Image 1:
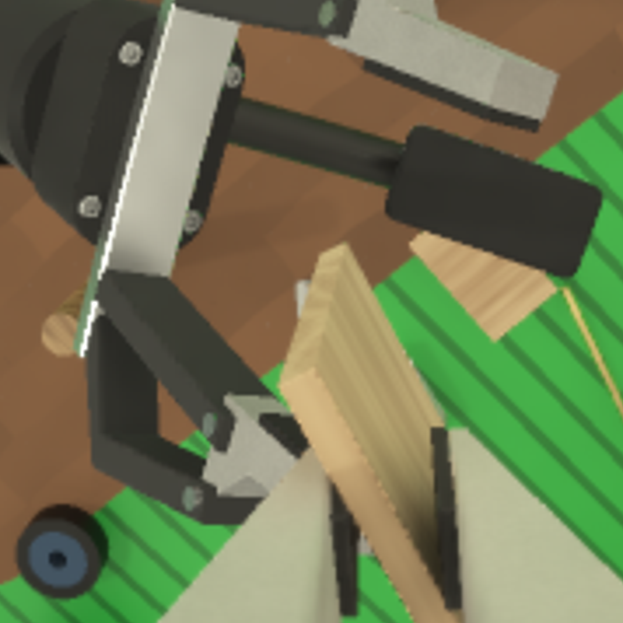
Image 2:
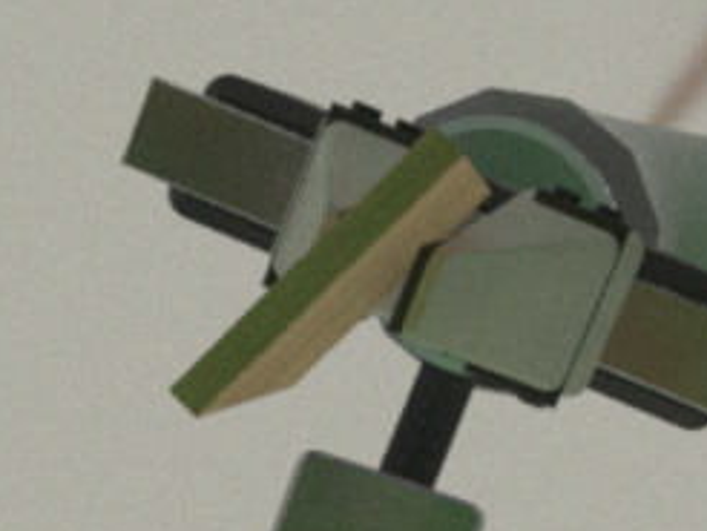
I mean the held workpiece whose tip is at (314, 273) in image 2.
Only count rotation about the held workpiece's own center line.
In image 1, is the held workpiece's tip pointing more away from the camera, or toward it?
away
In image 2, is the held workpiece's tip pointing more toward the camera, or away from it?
toward
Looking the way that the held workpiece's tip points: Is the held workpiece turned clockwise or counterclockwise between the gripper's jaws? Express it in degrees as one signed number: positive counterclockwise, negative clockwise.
23
